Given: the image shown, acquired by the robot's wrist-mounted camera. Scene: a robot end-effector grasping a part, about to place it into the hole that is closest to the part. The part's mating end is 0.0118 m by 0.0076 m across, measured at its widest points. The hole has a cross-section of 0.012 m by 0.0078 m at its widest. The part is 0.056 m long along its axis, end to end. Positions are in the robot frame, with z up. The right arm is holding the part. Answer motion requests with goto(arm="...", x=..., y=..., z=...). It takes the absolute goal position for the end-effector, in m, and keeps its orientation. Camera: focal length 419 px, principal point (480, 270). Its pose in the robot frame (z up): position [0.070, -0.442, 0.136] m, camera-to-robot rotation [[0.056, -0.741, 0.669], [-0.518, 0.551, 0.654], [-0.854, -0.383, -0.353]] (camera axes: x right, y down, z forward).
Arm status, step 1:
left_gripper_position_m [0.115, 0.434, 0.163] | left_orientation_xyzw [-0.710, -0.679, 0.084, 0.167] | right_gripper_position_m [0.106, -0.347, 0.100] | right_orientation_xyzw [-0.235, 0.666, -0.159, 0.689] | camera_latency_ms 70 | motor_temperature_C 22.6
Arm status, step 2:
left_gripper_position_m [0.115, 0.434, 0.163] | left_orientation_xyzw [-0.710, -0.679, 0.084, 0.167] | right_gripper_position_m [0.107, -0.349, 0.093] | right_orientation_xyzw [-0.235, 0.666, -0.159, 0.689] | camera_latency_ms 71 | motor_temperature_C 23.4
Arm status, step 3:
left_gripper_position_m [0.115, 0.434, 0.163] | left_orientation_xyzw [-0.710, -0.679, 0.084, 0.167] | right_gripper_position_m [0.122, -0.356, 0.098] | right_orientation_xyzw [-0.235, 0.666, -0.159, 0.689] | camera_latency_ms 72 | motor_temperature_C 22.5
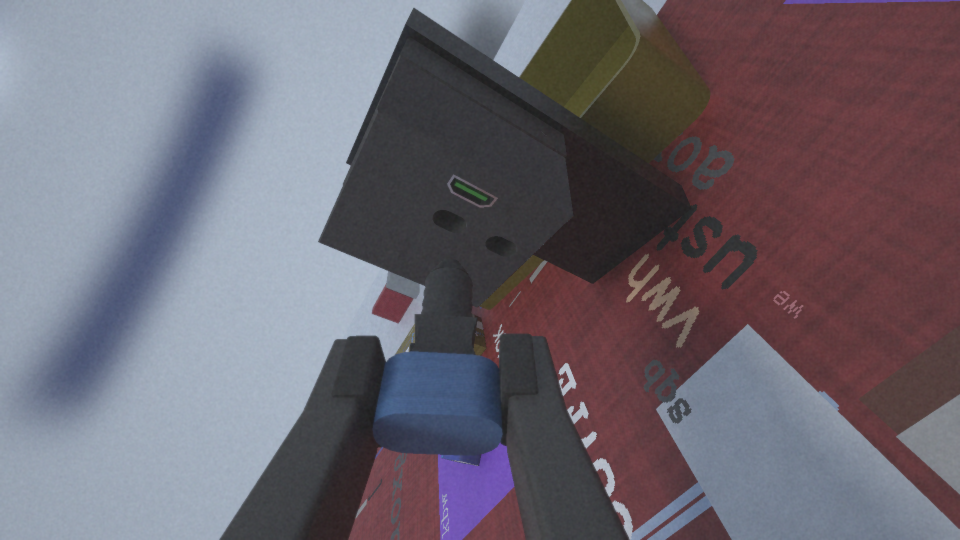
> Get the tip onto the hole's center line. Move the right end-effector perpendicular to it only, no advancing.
goto(arm="right", x=0.122, y=-0.358, z=0.101)
